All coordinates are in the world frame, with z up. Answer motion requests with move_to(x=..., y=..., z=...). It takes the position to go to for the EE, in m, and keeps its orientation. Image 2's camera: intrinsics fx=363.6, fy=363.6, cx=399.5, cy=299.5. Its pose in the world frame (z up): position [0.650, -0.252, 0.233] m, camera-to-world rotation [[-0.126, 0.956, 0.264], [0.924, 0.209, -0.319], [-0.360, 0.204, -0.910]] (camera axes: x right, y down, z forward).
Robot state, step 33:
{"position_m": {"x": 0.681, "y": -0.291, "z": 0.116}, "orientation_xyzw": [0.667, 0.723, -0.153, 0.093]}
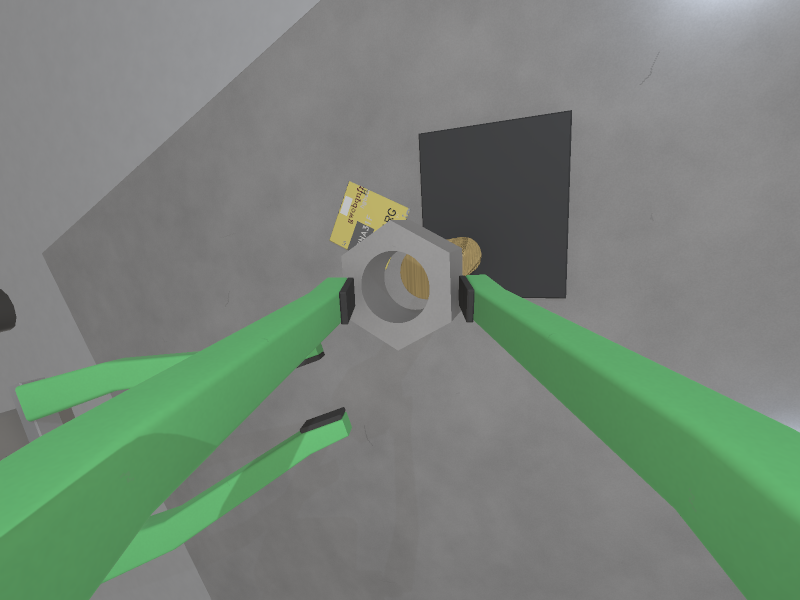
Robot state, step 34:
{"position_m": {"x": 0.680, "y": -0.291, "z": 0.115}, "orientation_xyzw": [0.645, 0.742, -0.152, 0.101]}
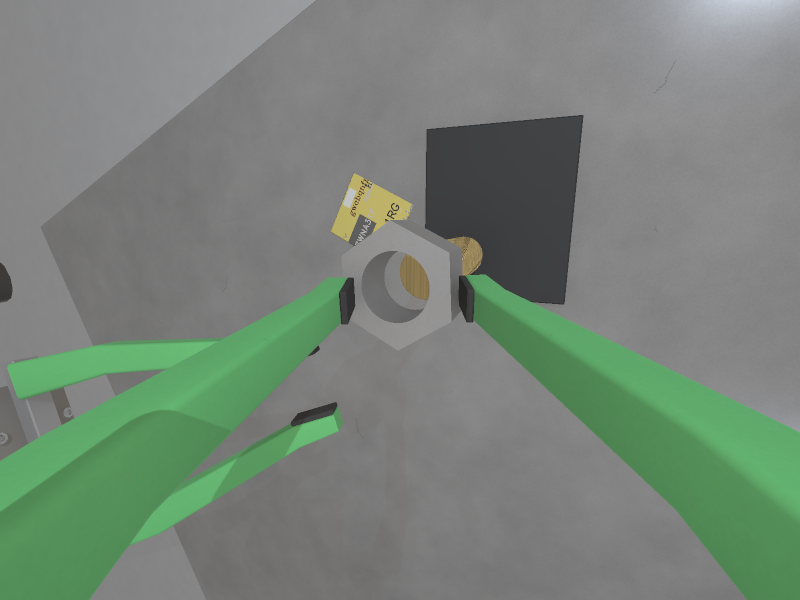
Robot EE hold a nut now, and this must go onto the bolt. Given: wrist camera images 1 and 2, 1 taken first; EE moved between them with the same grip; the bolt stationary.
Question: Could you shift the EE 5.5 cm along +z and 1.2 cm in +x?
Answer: move_to(x=0.692, y=-0.291, z=0.170)
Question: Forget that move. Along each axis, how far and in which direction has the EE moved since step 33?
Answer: {"x": -0.001, "y": 0.000, "z": -0.001}
